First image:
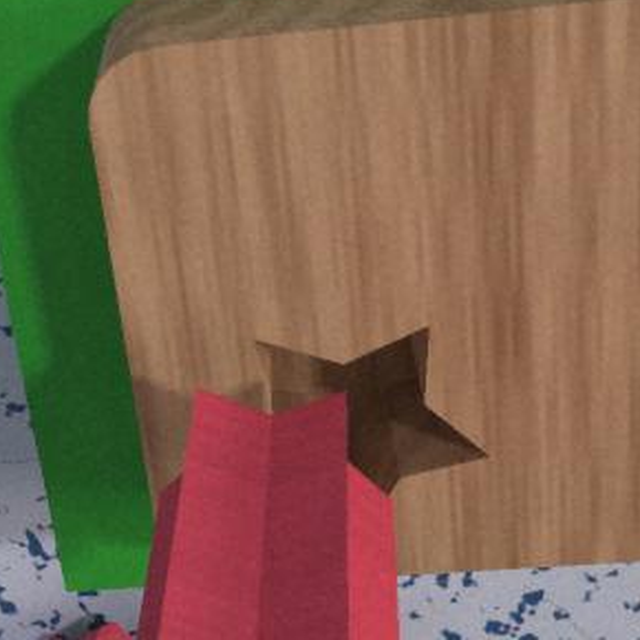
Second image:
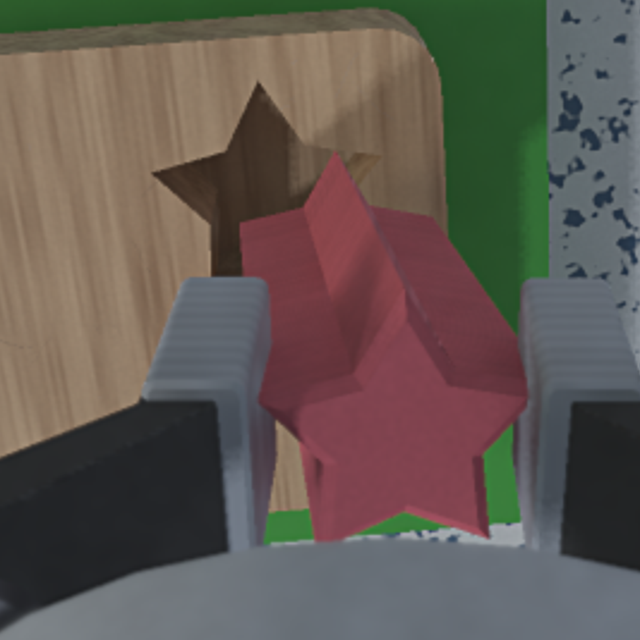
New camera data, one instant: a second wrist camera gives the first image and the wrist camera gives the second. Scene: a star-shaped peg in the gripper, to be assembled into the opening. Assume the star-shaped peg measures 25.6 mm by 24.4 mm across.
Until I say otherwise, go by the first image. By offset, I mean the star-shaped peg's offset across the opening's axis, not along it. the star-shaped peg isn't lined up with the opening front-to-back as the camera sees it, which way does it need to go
back, away from the camera
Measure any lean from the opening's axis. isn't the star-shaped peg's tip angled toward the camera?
yes
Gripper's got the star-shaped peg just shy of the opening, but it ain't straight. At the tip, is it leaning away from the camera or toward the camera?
Toward
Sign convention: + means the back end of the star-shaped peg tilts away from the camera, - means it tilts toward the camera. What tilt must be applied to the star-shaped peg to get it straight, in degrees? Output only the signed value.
-3
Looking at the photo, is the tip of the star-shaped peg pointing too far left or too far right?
It's pointing too far right.
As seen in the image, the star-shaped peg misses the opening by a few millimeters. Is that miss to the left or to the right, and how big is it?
To the left, 9 mm
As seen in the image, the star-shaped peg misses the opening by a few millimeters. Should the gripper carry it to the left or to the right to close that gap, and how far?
To the right, 9 mm
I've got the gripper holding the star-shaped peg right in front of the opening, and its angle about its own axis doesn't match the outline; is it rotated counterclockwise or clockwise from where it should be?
It's rotated 4° clockwise from where it should be.
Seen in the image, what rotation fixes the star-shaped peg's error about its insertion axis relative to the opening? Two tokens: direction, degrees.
anticlockwise 4
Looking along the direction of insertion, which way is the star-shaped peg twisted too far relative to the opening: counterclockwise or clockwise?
clockwise
